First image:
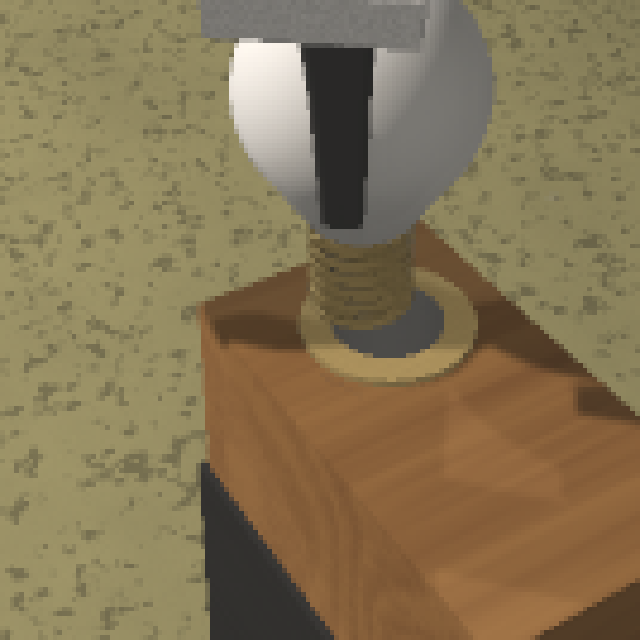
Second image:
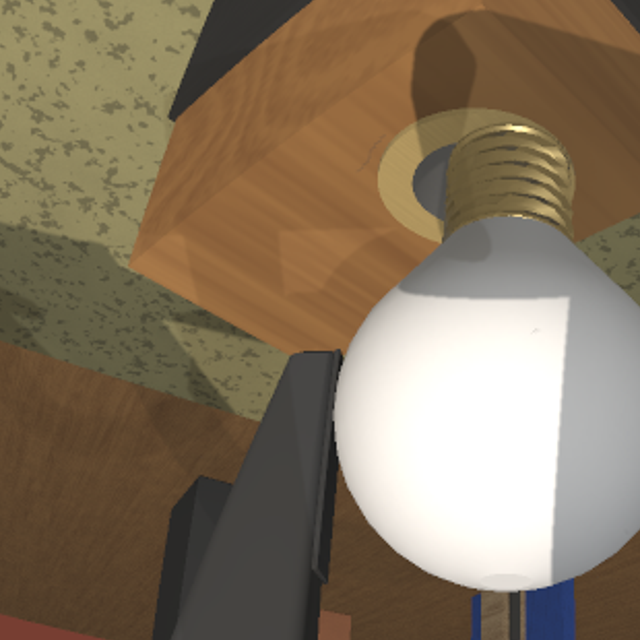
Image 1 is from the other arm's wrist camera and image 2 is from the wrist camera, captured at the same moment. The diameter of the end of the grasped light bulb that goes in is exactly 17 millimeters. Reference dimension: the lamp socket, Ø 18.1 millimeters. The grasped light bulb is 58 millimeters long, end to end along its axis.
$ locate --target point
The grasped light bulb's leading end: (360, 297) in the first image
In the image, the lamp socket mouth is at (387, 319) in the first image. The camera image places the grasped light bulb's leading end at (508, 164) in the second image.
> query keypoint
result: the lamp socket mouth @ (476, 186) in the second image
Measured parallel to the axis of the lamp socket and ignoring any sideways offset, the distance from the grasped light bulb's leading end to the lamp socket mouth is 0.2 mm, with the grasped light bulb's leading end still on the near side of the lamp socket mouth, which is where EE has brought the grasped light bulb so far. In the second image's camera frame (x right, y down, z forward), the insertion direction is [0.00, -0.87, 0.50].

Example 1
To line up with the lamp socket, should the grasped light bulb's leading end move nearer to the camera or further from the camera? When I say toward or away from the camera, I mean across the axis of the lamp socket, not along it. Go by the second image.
Further
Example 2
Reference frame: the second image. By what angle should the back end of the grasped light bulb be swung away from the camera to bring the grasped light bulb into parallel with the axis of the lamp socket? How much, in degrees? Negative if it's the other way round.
0
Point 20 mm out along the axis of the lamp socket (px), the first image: (390, 217)
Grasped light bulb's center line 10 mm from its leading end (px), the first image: (360, 247)
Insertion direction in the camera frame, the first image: [0.01, 0.84, 0.55]
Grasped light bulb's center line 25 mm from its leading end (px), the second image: (507, 313)
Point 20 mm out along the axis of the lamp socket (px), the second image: (471, 301)
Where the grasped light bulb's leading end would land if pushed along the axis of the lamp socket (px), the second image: (508, 163)
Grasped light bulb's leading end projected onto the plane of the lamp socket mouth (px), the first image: (360, 298)
